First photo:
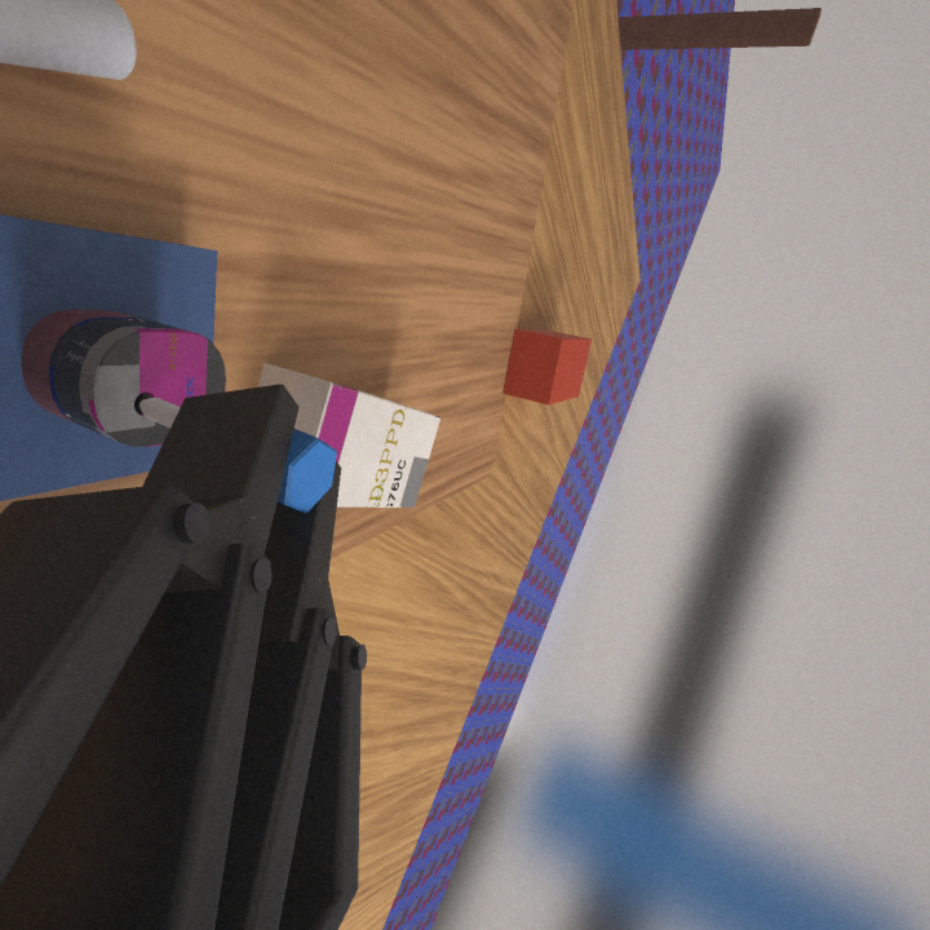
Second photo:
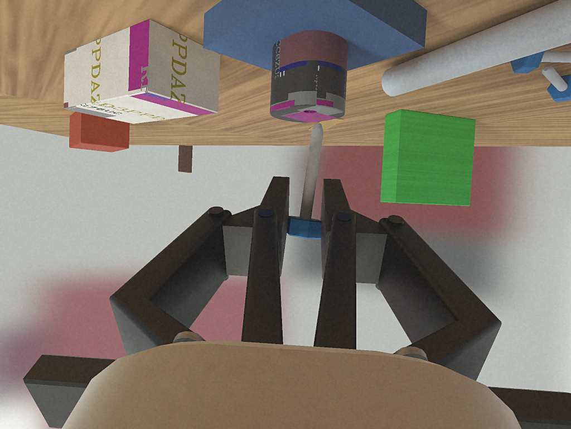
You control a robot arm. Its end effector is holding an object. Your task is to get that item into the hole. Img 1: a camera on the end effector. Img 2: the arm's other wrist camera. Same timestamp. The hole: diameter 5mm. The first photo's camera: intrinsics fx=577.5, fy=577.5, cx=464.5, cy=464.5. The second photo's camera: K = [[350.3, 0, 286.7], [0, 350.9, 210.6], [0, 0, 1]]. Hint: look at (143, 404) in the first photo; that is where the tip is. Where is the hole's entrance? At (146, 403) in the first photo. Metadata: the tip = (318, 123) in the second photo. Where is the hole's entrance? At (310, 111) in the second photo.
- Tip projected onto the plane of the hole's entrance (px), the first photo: (129, 398)
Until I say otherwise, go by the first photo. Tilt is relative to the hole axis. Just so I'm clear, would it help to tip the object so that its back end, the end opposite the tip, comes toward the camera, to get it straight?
Yes
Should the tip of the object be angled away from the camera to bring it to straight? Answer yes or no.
yes
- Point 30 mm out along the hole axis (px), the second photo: (306, 190)
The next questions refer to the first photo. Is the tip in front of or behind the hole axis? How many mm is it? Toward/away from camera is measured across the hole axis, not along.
3.9 mm in front
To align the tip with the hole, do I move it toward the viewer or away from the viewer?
Away
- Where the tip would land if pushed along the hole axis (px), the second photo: (319, 111)
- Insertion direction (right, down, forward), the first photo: [-0.86, -0.28, 0.42]
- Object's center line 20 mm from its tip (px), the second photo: (311, 176)
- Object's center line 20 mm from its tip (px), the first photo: (216, 435)
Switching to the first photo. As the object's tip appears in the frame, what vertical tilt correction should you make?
Tip tilted down
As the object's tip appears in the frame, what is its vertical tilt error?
Tip tilted up
